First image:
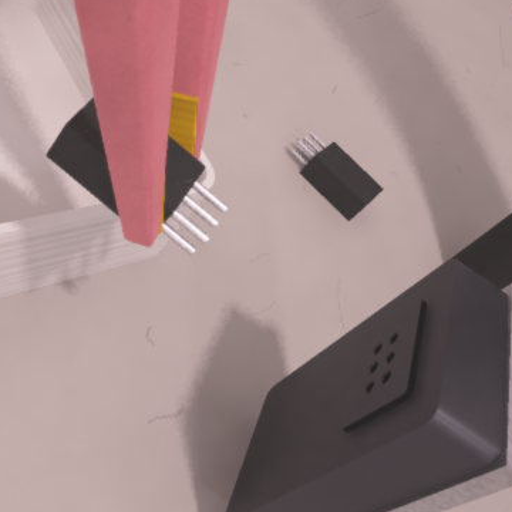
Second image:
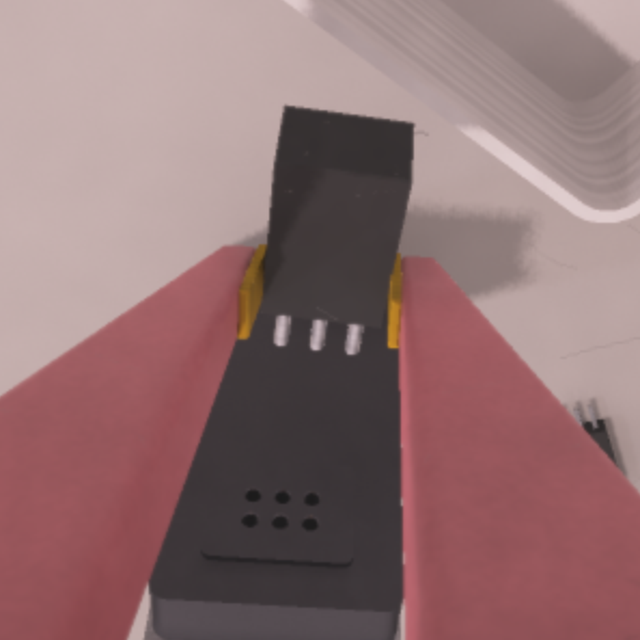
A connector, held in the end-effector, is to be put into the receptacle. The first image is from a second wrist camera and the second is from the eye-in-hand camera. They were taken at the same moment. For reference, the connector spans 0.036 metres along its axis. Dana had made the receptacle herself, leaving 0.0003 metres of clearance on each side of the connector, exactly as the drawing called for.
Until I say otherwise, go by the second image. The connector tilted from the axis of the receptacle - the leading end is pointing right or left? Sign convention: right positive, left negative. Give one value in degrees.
-2

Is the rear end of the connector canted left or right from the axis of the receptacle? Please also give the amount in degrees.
right, 2°

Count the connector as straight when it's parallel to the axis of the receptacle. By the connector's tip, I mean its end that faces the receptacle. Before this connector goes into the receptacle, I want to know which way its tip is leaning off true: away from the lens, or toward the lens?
Away from the lens

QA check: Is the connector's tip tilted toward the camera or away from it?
The tip is tilted 5° away from the camera.

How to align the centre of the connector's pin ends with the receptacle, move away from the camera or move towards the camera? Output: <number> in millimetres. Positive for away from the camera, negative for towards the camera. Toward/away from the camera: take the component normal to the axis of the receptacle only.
-0.4

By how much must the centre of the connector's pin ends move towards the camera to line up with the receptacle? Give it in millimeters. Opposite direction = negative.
0.4
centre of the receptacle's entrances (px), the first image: (381, 362)
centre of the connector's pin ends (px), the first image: (209, 230)
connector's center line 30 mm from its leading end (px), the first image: (97, 136)
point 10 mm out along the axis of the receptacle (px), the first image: (339, 333)
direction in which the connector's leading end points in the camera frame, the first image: [0.77, 0.64, 0.01]
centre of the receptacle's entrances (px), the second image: (281, 508)
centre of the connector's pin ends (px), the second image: (318, 331)
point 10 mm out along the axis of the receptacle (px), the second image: (283, 472)
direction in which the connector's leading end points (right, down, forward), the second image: [-0.13, 0.68, 0.72]
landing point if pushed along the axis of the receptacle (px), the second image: (303, 507)
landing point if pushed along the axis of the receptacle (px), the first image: (382, 349)

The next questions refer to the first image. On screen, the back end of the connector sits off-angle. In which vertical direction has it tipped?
Up
